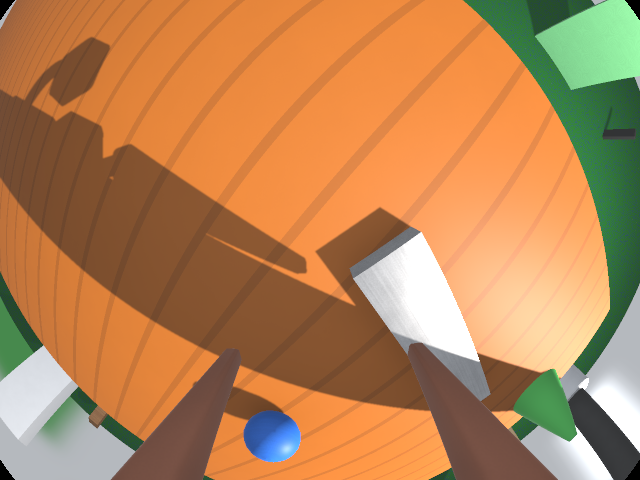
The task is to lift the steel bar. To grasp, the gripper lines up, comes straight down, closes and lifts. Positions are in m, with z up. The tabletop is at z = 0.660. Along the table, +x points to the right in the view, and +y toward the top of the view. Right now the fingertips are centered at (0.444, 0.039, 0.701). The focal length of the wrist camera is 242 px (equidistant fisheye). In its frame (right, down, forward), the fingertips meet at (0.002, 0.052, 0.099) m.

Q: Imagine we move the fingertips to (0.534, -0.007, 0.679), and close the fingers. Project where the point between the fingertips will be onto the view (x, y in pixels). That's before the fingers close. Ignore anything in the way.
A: (454, 372)

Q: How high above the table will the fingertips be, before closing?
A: 0.019 m

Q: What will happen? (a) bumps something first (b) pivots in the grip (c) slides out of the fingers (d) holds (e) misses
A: e

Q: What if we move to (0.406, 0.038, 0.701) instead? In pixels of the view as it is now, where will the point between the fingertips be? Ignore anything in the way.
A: (242, 355)
